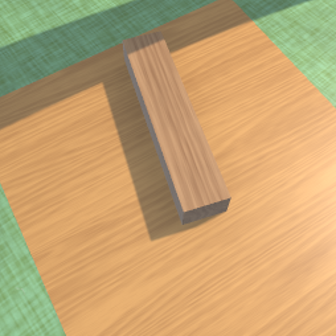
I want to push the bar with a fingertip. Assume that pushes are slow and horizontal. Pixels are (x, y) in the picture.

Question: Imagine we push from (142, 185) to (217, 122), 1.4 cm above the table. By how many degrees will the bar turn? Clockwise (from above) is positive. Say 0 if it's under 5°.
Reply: -45
